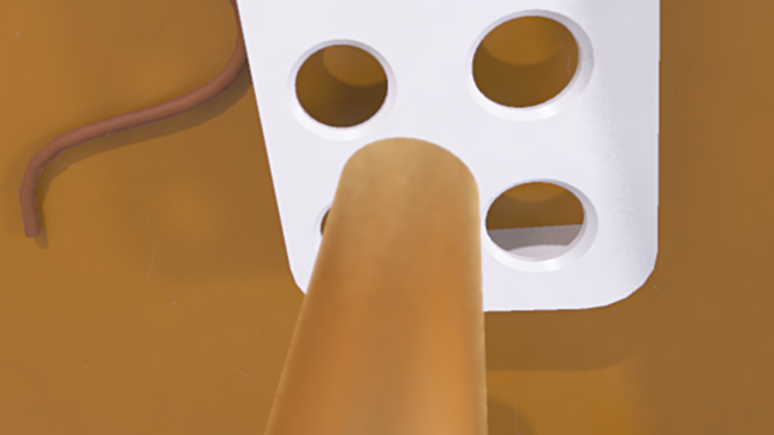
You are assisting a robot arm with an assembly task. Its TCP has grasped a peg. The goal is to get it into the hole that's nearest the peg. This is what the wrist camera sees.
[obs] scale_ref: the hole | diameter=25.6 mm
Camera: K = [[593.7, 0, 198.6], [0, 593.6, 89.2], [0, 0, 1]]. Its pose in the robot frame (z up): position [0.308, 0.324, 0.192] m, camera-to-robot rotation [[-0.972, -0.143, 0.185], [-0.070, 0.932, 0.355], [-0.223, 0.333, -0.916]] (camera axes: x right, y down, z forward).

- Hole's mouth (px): [340, 91]
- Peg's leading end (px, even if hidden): [406, 188]
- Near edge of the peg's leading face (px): [402, 139]
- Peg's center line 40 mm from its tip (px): [381, 385]
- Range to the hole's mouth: 16.7 cm
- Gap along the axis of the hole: 58.8 mm
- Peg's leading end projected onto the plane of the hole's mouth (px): [385, 82]
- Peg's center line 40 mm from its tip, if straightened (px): [440, 357]
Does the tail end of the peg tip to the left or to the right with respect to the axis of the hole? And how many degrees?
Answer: Left, 10 deg
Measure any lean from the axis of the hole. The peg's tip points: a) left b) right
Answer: b
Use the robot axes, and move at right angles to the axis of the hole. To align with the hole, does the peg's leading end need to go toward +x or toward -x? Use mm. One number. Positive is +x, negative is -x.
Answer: +11.1
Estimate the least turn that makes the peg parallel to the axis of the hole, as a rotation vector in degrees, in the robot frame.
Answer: [10, -8, 0]
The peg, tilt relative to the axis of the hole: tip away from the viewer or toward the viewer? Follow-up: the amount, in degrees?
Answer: Toward, 8 deg
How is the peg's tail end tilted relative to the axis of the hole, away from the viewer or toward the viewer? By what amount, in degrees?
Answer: Away, 8 deg
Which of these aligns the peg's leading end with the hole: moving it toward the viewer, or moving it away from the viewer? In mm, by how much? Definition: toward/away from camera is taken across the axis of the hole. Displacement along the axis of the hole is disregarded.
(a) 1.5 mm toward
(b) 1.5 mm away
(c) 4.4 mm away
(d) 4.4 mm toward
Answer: b
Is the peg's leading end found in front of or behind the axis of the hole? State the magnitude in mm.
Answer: In front, 1.5 mm
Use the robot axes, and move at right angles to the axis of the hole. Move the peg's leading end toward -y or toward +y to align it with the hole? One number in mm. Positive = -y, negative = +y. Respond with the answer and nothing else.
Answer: -4.3
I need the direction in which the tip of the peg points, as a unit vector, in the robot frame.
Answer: [-0.14, -0.18, -0.97]
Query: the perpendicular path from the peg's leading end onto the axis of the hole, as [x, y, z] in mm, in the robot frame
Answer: [11.1, 4.3, 0.0]
